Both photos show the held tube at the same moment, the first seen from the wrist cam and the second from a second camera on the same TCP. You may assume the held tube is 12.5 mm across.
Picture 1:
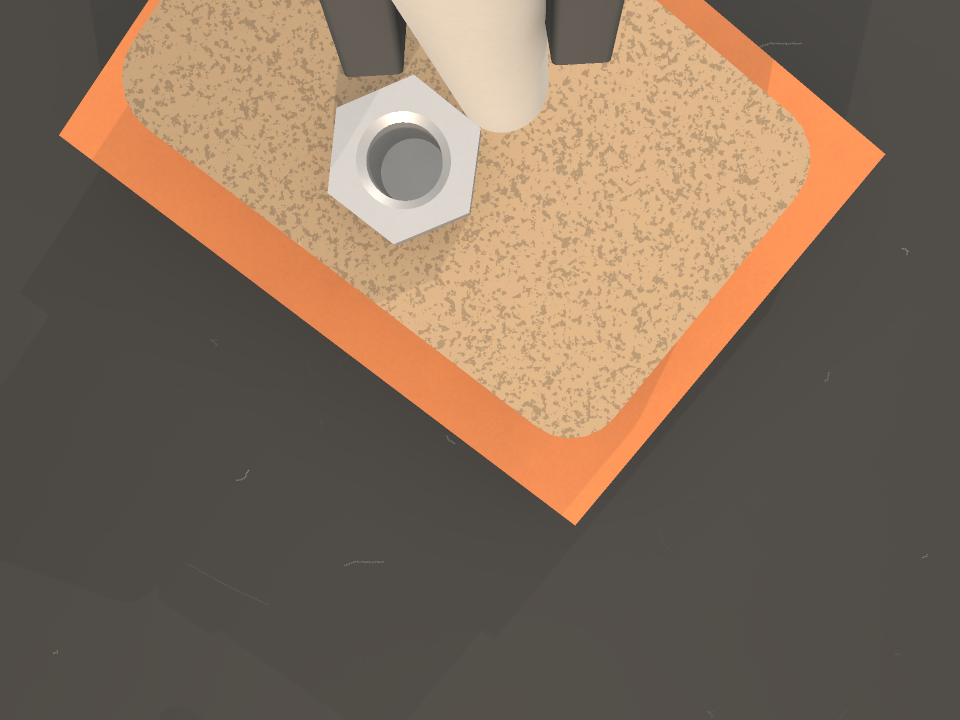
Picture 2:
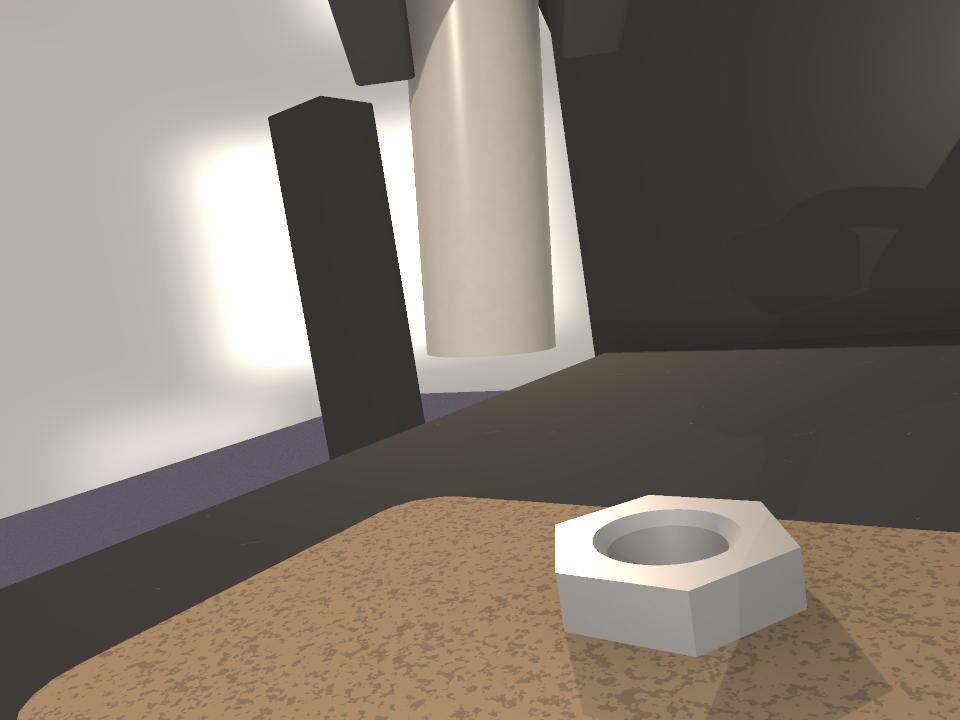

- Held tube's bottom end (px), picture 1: (502, 84)
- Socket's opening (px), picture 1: (403, 160)
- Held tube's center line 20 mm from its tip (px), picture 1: (489, 43)
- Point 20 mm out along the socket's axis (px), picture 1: (387, 143)
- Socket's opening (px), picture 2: (665, 534)
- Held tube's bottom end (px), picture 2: (491, 349)
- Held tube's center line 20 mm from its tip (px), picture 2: (478, 138)
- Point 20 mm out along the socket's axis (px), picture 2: (642, 357)
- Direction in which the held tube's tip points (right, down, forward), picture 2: [0.06, 0.99, 0.11]
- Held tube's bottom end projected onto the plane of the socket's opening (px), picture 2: (527, 584)
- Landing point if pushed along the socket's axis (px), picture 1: (499, 117)
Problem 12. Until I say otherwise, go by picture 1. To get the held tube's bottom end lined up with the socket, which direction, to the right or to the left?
Left
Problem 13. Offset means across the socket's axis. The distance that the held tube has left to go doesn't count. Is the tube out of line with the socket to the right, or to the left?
right
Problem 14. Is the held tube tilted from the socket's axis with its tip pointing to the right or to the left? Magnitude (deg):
5° right
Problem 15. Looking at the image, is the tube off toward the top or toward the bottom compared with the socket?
It's off toward the top of the image.
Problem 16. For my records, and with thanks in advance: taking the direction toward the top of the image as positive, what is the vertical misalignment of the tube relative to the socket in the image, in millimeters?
+7.0 mm
